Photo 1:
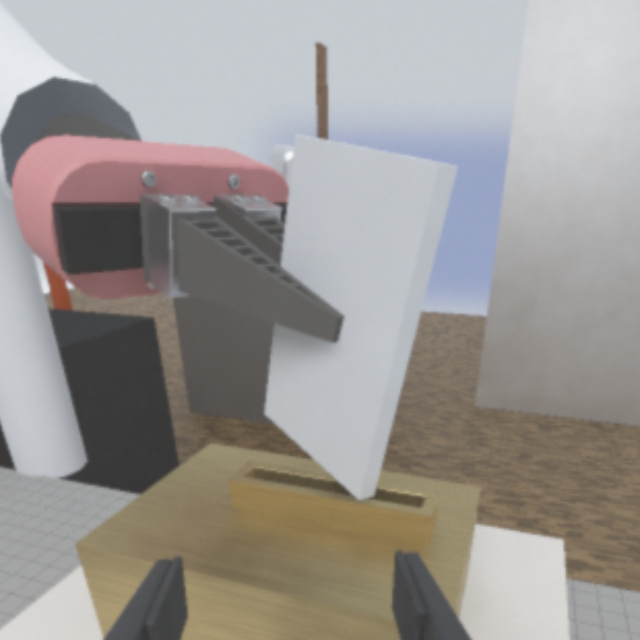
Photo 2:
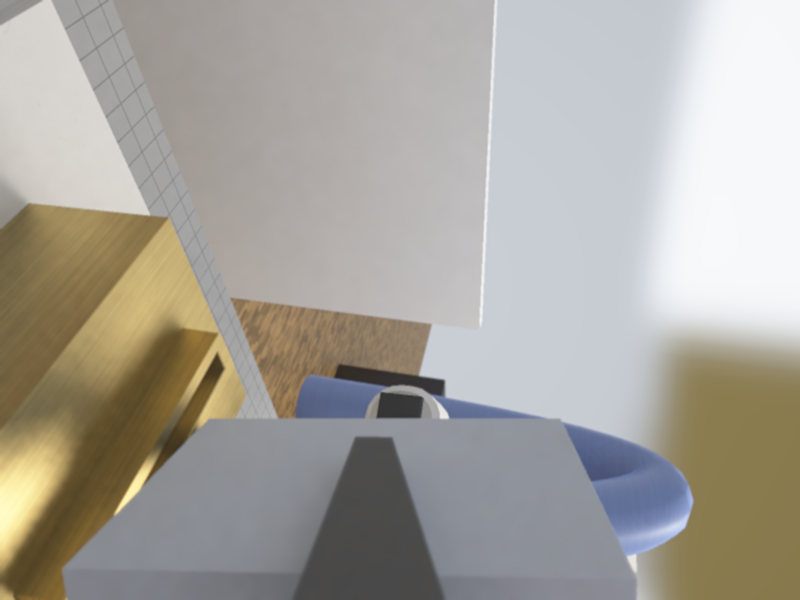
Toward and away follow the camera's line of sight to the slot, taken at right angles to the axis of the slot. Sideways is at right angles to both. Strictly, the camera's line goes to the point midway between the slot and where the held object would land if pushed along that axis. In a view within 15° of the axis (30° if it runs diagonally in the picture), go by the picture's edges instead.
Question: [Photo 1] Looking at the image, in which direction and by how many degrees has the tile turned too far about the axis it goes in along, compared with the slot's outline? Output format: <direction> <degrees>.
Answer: clockwise 35

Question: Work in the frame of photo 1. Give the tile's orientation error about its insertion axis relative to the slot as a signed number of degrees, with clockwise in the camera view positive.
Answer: 35°

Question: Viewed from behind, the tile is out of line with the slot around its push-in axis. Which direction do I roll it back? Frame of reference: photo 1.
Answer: Counterclockwise

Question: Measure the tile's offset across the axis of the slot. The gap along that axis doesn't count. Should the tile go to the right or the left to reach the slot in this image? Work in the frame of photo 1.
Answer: The right

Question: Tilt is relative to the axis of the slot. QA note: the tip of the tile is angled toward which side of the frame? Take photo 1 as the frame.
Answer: Left

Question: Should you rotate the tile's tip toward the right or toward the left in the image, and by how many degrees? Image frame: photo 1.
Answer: Toward the right, 10°

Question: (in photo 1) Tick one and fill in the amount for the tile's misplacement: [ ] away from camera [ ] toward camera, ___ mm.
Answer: Away from camera, 12.9 mm

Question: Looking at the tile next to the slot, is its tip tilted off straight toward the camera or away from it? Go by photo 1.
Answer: Its tip is tilted off away from the camera.

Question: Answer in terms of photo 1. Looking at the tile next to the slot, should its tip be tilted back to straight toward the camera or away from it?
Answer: Its tip should be tilted back toward the camera.

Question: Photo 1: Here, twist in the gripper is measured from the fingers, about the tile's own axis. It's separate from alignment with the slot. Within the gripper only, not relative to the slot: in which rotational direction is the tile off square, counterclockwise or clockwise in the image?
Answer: Clockwise

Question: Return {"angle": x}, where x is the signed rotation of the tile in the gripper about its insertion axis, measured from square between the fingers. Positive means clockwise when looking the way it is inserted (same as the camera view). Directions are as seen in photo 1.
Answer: {"angle": 10}

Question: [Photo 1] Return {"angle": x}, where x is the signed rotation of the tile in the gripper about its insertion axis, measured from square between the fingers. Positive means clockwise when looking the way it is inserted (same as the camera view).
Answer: {"angle": 10}
